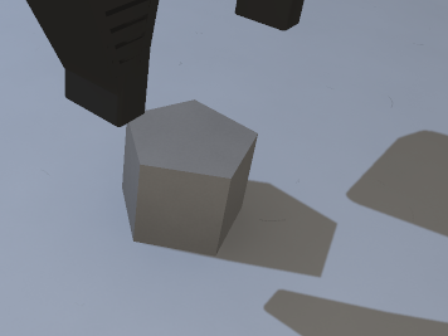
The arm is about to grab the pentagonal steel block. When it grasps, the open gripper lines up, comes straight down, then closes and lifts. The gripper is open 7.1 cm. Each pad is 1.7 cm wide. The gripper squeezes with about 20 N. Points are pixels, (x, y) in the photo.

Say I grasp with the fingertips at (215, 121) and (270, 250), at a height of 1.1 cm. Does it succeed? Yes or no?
No
